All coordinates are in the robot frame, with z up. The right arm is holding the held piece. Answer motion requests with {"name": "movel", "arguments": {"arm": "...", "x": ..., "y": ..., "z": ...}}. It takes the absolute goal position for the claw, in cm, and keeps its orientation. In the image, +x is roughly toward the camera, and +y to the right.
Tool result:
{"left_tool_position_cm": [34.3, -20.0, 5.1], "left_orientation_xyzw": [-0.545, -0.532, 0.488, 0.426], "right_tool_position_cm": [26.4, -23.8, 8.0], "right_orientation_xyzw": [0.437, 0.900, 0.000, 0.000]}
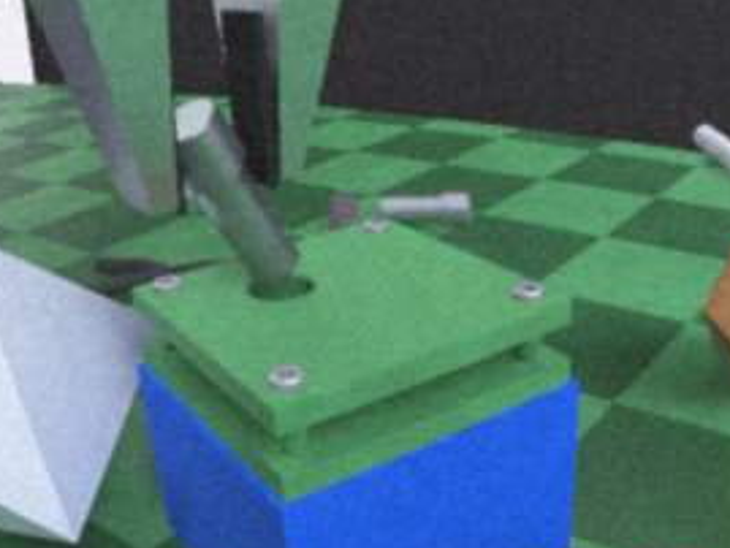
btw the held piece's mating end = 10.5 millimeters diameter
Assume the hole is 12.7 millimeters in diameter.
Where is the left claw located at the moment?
[34.3, -20.0, 5.1]
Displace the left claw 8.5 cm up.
{"name": "movel", "arguments": {"arm": "left", "x": 34.3, "y": -20.0, "z": 13.6}}
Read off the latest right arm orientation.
[0.437, 0.900, 0.000, 0.000]
